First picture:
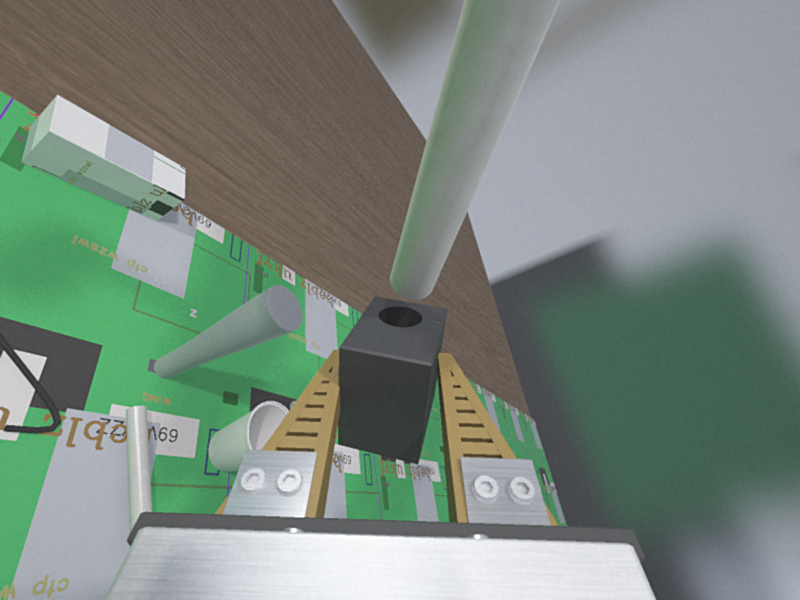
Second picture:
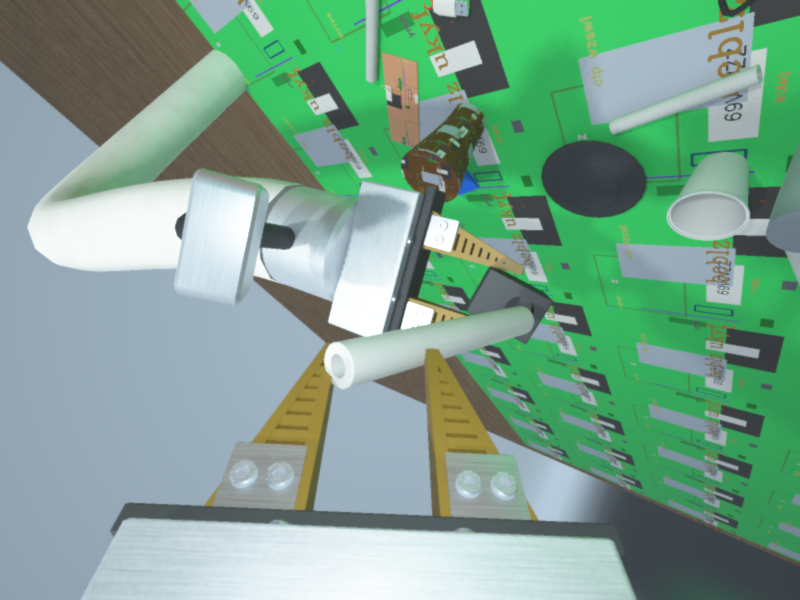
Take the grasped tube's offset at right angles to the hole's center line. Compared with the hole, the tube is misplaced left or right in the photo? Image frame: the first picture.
Right
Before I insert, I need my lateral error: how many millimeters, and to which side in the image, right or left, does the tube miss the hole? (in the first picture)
2.6 mm, right
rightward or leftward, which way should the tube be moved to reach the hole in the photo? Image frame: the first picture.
leftward
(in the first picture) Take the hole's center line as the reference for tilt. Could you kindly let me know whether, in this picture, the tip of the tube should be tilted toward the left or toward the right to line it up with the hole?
The tip should be tilted toward the right.
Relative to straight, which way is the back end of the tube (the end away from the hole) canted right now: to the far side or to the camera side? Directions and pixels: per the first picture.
Camera side
